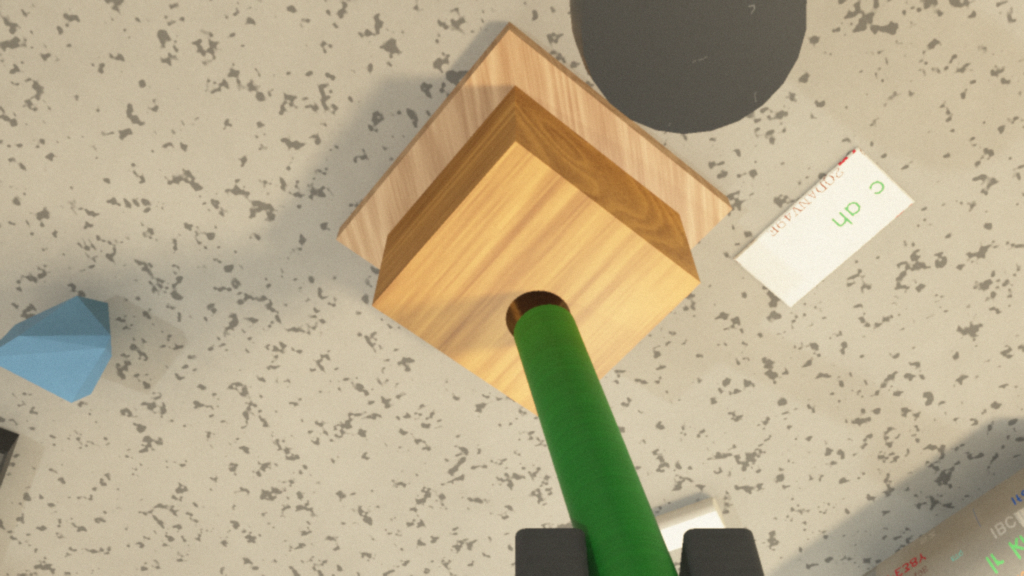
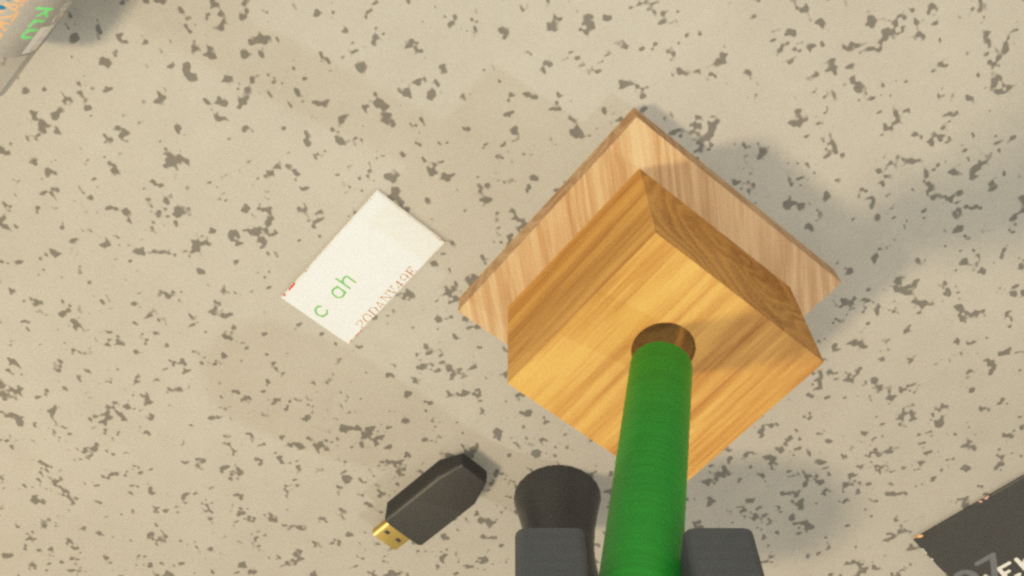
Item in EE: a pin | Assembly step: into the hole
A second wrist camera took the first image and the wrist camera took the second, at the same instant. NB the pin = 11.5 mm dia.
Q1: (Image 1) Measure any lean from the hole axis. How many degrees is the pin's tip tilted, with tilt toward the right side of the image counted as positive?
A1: -10°

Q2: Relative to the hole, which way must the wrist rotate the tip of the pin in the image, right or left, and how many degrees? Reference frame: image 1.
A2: Right, 10 degrees

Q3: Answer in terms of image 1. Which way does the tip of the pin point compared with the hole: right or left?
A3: Left

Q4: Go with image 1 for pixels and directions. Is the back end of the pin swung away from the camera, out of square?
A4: Yes

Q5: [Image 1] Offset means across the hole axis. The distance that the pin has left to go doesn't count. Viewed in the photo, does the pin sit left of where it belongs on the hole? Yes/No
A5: No

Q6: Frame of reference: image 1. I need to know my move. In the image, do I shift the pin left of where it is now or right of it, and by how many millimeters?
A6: Left of it, 0.9 mm
